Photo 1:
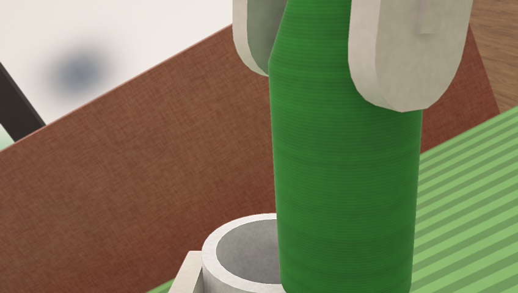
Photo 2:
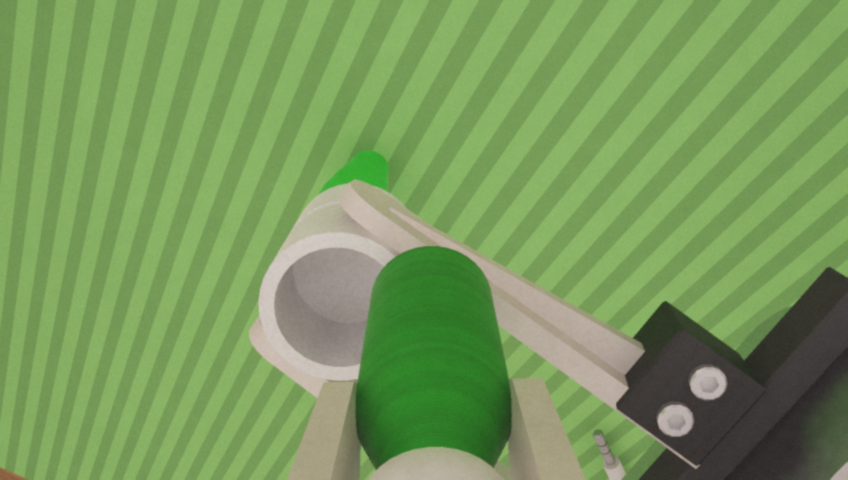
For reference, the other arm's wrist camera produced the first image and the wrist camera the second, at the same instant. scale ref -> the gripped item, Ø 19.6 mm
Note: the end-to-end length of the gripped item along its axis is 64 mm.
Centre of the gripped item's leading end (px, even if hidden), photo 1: [344, 276]
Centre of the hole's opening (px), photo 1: [275, 247]
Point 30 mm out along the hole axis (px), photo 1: [274, 81]
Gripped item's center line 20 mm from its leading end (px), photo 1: [344, 155]
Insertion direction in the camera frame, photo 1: [0.02, 0.94, 0.34]
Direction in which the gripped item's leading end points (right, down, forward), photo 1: [0.06, 0.93, 0.37]
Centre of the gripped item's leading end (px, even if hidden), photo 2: [431, 301]
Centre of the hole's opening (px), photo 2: [338, 308]
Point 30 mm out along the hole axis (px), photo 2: [312, 395]
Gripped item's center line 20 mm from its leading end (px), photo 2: [432, 361]
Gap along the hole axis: 2 mm
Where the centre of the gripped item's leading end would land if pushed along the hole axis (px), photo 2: [431, 296]
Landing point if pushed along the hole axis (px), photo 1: [343, 287]
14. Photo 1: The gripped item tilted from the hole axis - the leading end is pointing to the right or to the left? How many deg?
2° right
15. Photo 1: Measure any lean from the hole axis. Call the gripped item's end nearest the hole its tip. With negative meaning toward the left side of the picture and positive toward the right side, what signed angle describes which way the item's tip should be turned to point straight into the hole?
-2°
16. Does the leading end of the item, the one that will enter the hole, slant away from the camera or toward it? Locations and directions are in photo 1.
away
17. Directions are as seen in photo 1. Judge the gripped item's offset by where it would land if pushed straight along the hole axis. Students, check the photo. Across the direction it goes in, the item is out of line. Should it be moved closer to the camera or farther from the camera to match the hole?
Farther
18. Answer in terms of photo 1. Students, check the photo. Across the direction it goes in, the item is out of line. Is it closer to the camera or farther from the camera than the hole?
Closer
